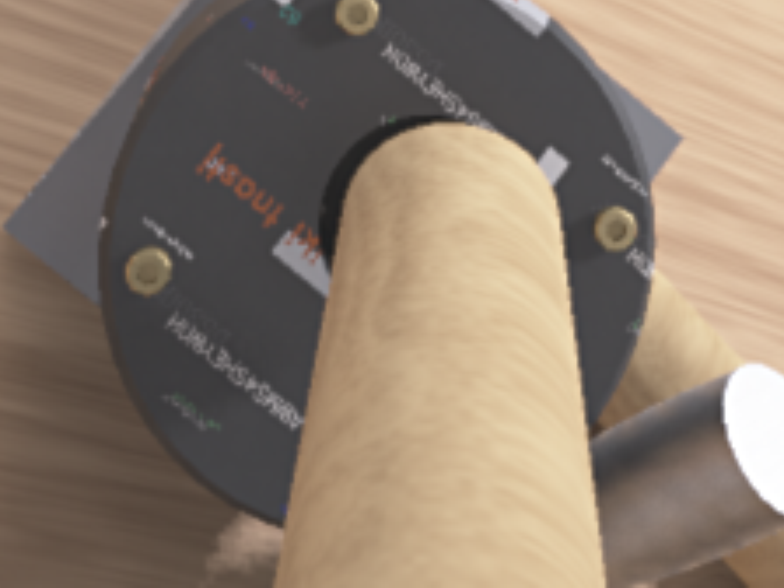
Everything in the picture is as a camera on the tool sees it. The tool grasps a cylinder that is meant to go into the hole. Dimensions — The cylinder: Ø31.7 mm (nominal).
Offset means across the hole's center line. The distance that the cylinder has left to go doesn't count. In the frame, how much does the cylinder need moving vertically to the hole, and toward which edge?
4 mm, toward the bottom edge
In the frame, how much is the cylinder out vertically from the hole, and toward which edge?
4 mm, toward the top edge
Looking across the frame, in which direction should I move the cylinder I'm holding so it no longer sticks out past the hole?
To the left.
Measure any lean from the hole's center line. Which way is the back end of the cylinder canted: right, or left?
It's canted left.
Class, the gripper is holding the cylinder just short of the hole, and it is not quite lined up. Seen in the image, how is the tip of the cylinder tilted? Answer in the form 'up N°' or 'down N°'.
up 16°
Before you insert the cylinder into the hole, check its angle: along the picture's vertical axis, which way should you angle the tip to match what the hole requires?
Down
